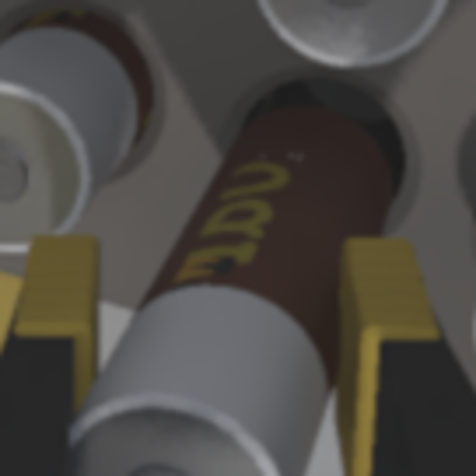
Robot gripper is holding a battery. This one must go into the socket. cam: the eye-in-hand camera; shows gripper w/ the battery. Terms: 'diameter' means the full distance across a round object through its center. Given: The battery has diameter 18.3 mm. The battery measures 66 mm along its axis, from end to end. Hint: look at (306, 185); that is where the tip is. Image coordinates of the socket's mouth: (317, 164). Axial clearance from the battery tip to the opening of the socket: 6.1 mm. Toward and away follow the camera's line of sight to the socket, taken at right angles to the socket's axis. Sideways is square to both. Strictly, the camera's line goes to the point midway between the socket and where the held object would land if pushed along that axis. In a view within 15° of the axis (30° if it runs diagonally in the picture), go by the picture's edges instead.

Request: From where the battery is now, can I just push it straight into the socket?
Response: Yes. It's lined up and straight, so push it straight in.
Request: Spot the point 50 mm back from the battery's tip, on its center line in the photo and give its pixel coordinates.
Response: (208, 409)
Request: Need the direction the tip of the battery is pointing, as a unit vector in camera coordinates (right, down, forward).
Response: [0.24, -0.36, 0.90]
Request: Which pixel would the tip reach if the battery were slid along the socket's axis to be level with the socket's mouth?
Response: (315, 165)
